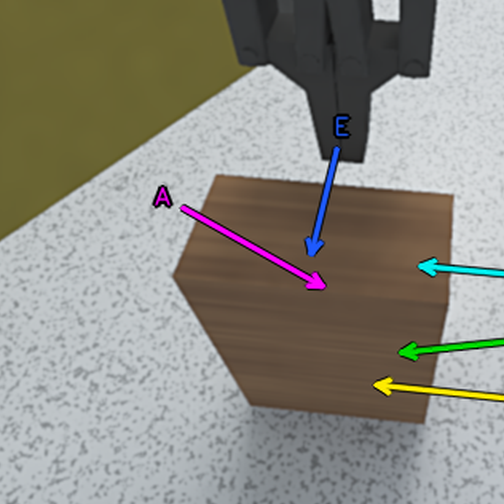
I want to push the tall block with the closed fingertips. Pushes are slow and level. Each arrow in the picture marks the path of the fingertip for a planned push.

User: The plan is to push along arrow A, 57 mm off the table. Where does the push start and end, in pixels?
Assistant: From (183, 208) to (322, 286)

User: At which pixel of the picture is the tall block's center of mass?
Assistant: (335, 317)

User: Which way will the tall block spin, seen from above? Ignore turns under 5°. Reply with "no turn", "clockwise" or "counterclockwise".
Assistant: no turn
